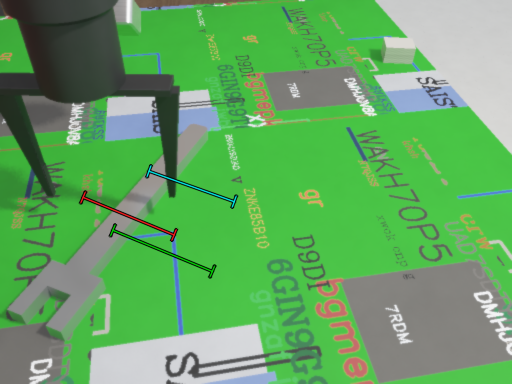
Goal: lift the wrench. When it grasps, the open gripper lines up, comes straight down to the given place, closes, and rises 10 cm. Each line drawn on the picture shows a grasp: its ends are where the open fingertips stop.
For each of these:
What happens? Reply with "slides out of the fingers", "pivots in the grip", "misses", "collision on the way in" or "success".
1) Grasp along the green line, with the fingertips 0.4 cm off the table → collision on the way in
